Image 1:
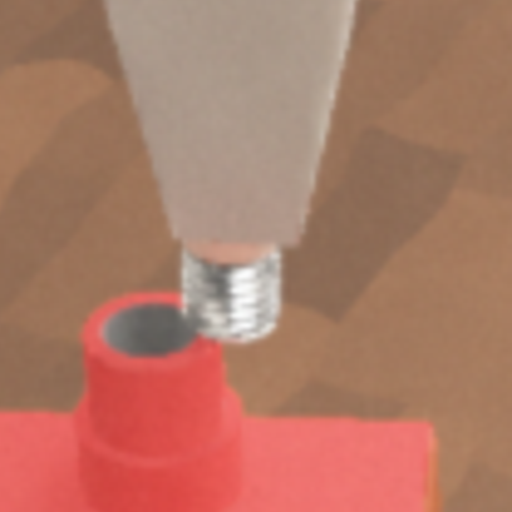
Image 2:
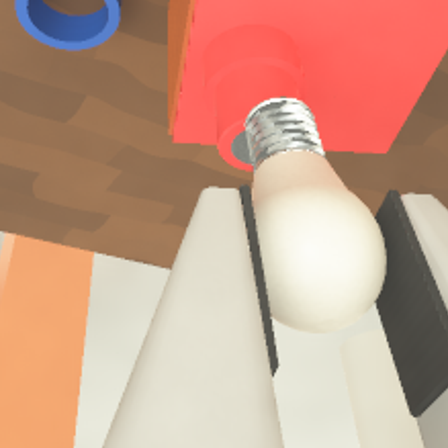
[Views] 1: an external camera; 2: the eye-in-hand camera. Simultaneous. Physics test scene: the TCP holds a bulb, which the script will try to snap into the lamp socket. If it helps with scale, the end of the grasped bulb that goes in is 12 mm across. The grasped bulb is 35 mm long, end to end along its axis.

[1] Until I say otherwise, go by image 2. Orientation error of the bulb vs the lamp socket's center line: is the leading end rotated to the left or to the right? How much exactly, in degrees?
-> left, 2 deg
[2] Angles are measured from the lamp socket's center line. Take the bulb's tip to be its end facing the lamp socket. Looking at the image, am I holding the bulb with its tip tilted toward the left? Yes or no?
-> Yes
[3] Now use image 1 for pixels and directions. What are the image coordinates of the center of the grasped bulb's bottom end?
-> [230, 318]
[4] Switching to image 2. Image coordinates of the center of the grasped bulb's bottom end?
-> [278, 119]
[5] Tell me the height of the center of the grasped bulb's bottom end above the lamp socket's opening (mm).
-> 2.0 mm
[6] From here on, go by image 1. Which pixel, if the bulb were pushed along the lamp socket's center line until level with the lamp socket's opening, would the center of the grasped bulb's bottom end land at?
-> [231, 331]
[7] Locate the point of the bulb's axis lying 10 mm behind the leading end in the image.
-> [231, 249]
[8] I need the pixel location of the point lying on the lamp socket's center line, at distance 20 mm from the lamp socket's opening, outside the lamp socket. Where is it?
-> [140, 190]
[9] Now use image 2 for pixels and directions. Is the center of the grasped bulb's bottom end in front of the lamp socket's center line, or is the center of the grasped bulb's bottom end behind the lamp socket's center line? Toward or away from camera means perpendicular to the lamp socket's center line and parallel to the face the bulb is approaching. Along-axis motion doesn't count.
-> in front
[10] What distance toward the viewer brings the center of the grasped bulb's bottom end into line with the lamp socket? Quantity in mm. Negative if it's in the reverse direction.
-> -9.5
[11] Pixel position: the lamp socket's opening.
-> [264, 145]
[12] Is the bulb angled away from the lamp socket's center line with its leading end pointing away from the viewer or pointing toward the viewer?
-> away
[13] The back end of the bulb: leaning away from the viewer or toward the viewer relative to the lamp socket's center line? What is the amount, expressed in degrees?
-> toward, 3 deg
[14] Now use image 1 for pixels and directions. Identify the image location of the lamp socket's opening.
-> [151, 329]
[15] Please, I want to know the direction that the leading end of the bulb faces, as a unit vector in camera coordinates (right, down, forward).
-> [-0.05, 0.72, 0.69]
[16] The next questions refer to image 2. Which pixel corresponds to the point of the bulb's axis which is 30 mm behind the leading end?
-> [319, 288]
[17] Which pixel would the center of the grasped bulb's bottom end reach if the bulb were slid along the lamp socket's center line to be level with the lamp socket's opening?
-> [276, 110]
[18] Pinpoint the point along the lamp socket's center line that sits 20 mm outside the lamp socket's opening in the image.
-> [280, 246]
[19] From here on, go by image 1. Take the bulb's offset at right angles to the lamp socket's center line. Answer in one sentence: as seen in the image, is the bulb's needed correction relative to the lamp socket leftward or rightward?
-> Its needed correction is leftward.
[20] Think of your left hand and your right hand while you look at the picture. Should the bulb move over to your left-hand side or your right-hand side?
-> It should move over to the left-hand side.
